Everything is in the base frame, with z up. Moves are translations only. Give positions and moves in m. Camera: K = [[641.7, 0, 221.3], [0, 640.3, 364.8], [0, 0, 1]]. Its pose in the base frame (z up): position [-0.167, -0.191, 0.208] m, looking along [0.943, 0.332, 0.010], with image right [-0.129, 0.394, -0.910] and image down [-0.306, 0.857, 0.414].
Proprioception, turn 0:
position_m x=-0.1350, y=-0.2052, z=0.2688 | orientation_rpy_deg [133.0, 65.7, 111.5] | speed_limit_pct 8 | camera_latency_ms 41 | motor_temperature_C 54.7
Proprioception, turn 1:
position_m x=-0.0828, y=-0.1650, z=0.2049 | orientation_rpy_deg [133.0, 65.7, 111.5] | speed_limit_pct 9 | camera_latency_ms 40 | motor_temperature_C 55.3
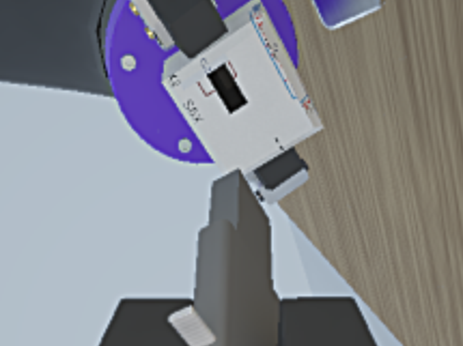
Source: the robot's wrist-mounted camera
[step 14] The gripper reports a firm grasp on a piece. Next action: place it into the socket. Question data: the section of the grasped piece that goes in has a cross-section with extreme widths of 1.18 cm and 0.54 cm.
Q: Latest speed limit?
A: 9%

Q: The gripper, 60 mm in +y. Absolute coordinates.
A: x=-0.0828, y=-0.1050, z=0.2049

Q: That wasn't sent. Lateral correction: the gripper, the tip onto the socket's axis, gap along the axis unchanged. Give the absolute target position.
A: x=-0.0815, y=-0.1618, z=0.2059
